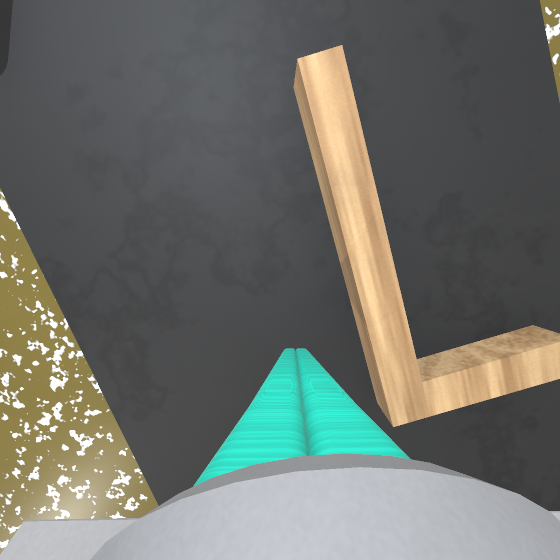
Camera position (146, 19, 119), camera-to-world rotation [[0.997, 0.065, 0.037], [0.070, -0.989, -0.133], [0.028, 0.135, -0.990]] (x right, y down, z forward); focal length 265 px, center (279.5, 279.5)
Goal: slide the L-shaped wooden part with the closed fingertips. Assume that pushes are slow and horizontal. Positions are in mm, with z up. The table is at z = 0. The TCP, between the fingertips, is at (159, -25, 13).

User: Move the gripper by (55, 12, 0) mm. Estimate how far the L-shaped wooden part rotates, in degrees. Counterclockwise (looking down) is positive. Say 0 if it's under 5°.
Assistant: 18
